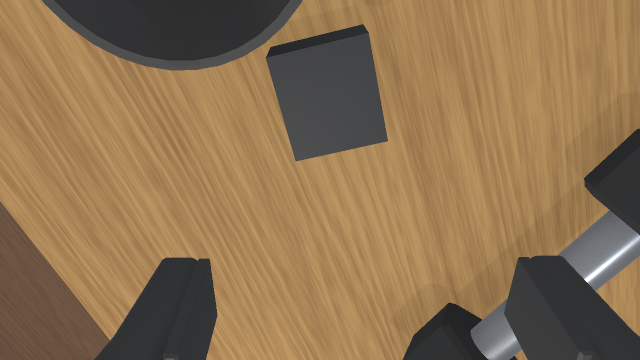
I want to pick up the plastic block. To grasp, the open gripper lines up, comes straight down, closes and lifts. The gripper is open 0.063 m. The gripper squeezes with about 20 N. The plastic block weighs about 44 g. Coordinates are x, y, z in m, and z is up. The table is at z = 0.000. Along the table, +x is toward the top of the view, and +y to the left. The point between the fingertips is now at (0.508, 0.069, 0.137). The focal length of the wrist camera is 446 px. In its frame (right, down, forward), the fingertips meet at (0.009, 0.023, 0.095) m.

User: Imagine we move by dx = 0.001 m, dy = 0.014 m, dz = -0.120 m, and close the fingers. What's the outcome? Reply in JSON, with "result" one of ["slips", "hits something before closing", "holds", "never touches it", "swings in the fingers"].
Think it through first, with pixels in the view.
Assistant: Open fingertips: (236, 104) and (375, 104)
Their height above the table: 0.016 m
Way in: a finger hits the plastic block at (379, 93).
Answer: {"result": "hits something before closing"}

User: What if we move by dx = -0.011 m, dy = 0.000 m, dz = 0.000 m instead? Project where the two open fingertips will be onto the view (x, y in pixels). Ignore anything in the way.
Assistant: (219, 325) and (500, 323)

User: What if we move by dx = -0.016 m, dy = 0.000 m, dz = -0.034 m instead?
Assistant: (242, 250) and (455, 249)

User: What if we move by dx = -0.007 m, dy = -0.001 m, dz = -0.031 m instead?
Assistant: (241, 230) and (464, 229)

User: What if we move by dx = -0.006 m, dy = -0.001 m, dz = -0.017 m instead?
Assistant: (235, 259) and (484, 258)

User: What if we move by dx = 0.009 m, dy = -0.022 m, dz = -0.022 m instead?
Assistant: (316, 198) and (568, 197)

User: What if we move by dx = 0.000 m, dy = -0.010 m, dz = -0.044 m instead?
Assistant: (277, 187) and (487, 187)
